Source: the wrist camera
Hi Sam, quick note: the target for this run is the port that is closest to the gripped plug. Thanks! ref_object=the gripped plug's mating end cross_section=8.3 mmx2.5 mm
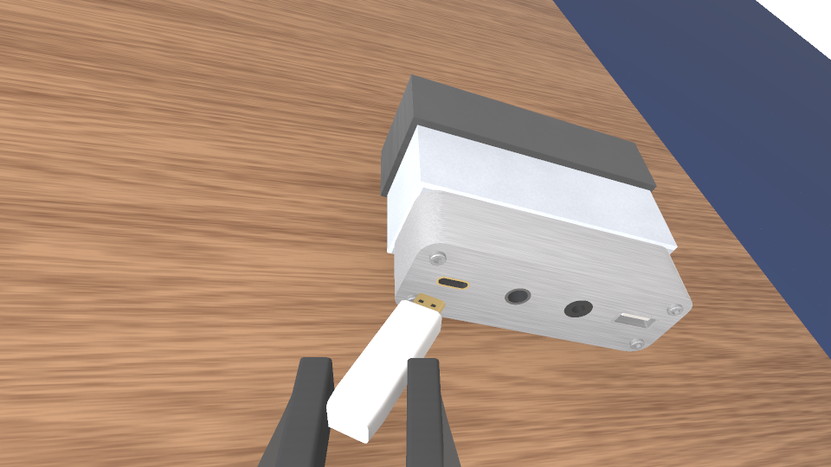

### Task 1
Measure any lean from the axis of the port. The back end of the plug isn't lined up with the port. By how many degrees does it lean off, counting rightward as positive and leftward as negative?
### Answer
-26°
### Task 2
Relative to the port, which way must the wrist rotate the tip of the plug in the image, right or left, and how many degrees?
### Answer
Left, 26 degrees
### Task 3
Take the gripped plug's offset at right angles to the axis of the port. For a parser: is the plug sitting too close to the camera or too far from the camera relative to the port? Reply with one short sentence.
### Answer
It is too far from the camera.
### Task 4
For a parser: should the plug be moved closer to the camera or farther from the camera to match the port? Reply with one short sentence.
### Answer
It should be moved closer to the camera.
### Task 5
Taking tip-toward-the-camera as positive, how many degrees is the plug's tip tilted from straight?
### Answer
-14 degrees
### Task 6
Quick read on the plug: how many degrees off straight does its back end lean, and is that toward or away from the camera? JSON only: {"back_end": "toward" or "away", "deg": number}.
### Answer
{"back_end": "toward", "deg": 14}
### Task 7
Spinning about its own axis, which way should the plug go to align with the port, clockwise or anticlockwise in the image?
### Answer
It should go clockwise.
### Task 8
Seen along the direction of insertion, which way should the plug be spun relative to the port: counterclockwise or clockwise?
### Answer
It should be spun clockwise.
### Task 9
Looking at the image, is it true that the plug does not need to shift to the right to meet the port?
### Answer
No
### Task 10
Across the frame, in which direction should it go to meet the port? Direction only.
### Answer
right
